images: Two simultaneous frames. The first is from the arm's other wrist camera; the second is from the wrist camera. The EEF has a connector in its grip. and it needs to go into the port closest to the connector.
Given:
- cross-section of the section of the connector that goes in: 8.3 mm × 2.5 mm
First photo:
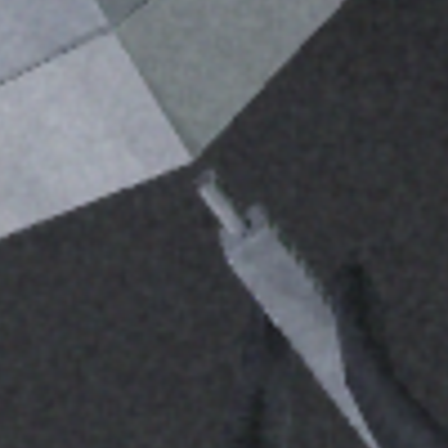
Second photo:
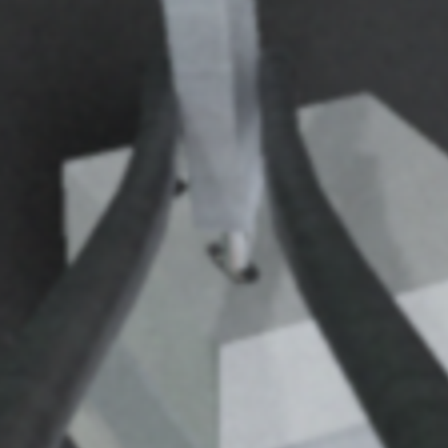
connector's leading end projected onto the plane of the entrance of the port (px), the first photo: [181, 140]
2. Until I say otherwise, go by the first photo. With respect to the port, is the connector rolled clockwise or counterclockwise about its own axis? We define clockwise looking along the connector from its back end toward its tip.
clockwise
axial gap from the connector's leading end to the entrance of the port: 5 mm
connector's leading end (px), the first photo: [204, 177]
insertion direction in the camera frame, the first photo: [-0.49, -0.81, -0.33]
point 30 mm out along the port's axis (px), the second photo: [233, 20]
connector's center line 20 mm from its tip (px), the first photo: [310, 317]
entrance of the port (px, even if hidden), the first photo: [192, 123]
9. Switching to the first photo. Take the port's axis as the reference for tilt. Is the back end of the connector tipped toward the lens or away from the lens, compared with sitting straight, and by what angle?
Toward the lens, 5°
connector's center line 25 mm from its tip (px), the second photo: [216, 49]
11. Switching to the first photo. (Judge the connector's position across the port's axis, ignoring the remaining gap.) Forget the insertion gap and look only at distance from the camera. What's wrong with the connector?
Too close to the camera.
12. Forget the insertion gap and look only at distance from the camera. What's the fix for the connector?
Move it away from the camera.
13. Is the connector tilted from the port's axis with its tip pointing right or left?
left
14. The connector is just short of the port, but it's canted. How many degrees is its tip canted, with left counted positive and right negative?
+5°
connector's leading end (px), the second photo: [241, 249]
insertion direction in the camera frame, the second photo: [0.00, 0.91, 0.42]
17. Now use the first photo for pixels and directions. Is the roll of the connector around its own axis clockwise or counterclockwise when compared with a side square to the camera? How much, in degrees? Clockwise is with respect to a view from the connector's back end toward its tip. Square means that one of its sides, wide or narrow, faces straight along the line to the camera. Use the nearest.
Can't tell exactly from this view: somewhere between 2° clockwise and 26° counterclockwise. A closer look or another angle would help.
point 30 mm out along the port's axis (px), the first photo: [322, 336]
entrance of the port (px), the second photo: [232, 262]
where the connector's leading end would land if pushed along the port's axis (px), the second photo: [241, 287]
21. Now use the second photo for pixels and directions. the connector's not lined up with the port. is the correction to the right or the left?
to the left
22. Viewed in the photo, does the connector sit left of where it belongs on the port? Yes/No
No
